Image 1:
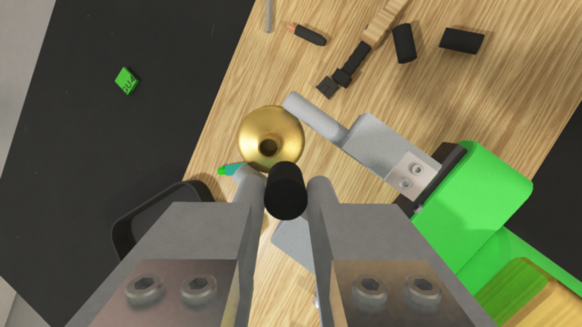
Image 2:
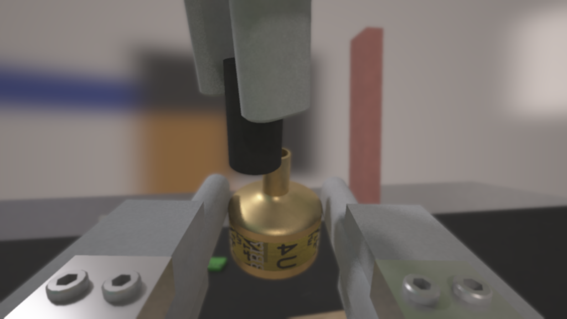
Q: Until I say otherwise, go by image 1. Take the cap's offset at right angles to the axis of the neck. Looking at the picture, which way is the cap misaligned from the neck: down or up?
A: Down
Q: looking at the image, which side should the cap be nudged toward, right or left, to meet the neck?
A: left
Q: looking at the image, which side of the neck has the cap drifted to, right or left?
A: right
